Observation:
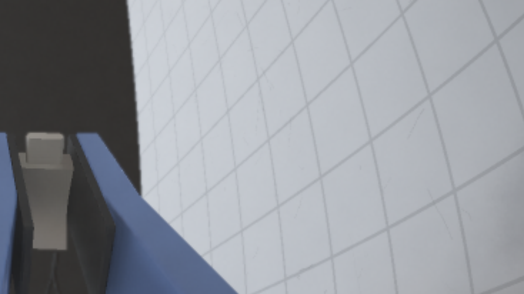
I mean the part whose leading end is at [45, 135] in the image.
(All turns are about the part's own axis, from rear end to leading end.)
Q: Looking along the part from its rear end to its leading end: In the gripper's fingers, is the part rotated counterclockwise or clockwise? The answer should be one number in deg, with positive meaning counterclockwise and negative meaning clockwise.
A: 7
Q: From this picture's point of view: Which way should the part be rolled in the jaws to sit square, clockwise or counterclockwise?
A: counterclockwise
